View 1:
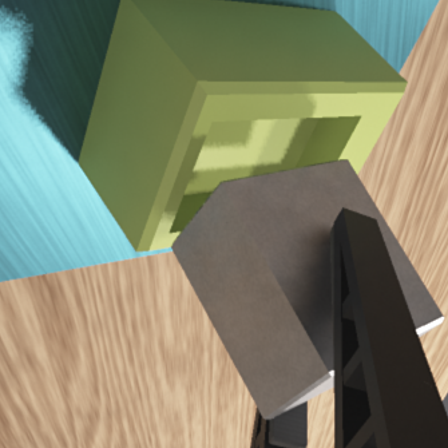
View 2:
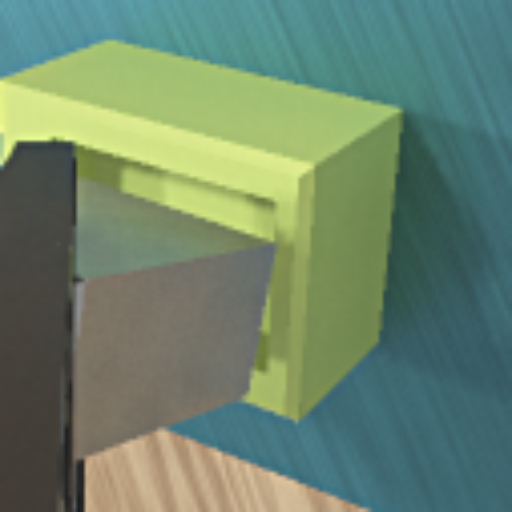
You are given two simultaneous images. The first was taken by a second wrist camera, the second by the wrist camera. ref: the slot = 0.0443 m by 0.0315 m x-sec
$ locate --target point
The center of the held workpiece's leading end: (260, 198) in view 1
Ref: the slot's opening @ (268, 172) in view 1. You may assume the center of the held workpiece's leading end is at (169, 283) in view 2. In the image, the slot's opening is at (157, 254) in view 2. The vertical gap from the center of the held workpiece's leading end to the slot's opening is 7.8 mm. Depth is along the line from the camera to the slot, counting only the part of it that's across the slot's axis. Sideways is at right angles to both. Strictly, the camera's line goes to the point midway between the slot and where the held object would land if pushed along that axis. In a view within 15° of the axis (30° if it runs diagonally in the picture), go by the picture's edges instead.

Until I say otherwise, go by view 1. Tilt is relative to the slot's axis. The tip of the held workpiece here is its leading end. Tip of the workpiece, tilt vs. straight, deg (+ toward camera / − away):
13°
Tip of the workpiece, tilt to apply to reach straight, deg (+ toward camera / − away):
-13°
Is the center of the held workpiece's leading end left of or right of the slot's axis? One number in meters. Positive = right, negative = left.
-0.005
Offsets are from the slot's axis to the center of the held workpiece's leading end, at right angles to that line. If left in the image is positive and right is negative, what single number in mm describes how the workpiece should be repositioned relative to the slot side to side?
-5 mm
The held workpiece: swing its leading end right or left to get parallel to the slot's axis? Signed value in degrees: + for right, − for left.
-8
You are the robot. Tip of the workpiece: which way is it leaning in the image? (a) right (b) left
a
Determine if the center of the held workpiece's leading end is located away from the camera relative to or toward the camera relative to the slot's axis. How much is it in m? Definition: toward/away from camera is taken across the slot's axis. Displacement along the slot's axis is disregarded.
toward, 0.006 m
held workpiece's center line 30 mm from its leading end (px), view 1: (326, 313)
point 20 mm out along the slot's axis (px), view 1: (316, 231)
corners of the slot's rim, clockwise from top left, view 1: (212, 121), (362, 115), (310, 210), (168, 233)
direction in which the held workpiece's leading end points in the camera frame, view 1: [-0.50, -0.85, 0.19]
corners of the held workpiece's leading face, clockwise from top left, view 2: (95, 185), (274, 246), (247, 388), (75, 316)
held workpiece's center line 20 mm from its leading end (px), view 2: (84, 301)
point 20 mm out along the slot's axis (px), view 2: (81, 301)
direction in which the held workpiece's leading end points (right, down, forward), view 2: [0.52, -0.12, 0.85]
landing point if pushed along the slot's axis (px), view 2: (196, 265)
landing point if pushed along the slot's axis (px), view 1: (242, 176)
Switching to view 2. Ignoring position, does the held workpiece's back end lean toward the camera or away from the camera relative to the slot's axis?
toward
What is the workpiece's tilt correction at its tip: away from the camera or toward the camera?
The tip needs 7° toward the camera.
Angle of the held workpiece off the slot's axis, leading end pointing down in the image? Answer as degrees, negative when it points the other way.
14
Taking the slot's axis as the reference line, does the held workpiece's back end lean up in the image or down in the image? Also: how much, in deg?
up, 14°
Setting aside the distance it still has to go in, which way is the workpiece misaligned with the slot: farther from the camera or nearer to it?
Nearer
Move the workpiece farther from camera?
Yes
